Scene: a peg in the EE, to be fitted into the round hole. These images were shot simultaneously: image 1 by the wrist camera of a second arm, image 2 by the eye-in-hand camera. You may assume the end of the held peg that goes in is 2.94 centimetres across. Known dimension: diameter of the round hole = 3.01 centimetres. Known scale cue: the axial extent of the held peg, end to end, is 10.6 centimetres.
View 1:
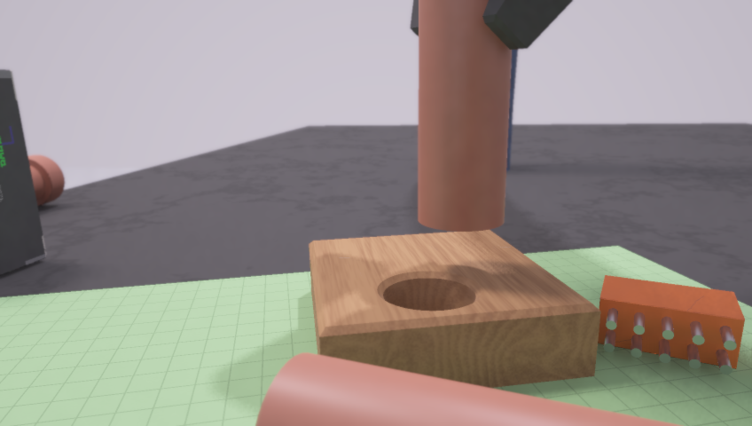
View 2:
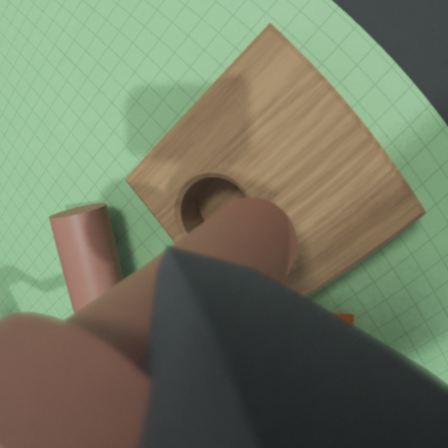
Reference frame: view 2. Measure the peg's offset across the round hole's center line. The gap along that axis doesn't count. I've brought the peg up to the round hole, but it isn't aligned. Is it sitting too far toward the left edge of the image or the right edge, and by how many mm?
The right edge, 20.7 mm
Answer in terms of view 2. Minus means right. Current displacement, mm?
-20.7 mm
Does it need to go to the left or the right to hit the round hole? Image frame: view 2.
left
